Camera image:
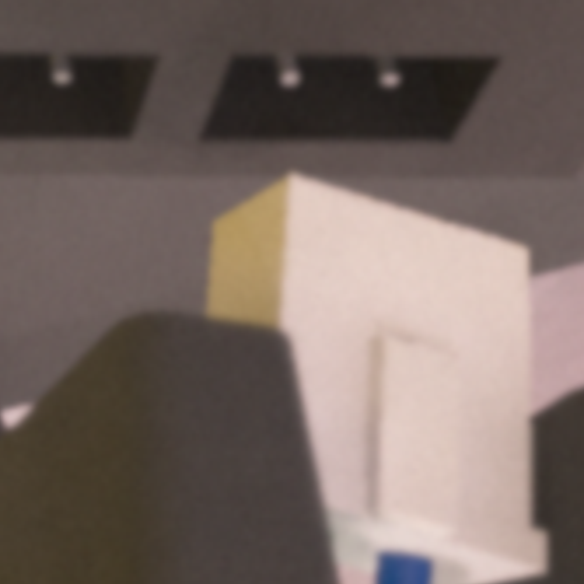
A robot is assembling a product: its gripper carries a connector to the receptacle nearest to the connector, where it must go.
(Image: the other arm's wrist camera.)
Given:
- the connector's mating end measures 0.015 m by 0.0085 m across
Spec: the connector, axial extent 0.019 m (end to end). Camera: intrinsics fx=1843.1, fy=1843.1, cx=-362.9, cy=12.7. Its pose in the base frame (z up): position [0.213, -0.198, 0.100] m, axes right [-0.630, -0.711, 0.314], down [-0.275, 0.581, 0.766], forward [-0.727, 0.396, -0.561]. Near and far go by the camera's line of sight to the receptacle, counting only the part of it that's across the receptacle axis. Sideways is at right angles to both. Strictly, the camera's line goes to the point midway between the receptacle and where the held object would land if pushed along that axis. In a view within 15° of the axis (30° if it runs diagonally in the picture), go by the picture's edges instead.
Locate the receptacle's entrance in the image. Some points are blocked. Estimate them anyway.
(345, 99)
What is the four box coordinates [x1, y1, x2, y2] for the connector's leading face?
[214, 170, 528, 286]
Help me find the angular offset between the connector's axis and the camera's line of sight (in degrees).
66°
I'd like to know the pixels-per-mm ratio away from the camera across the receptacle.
9.0
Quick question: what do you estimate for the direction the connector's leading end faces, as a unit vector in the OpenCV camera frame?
[0.22, -0.86, 0.45]
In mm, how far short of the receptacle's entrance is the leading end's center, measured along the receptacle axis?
7.3 mm
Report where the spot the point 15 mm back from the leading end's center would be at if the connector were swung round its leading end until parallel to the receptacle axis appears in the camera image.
(427, 471)
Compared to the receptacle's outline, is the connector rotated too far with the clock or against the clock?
with
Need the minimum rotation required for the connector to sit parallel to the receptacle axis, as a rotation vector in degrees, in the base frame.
[14, -1, -3]
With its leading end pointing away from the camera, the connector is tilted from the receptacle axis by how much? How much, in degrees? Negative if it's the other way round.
-4
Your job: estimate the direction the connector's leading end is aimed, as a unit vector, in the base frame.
[-0.23, -0.48, -0.85]
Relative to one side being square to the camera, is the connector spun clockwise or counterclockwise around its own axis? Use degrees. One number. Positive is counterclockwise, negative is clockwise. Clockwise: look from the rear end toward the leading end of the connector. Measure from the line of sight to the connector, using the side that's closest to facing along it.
-32
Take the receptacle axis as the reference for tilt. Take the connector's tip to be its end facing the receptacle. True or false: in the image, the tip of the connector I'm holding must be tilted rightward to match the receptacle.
False
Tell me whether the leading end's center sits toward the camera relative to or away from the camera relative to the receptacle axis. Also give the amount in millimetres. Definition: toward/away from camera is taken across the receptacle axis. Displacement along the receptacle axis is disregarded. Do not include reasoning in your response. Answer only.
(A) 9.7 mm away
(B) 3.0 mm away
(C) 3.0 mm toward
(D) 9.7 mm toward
B
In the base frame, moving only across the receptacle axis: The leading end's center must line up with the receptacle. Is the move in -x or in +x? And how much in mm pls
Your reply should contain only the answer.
+x, 2.7 mm
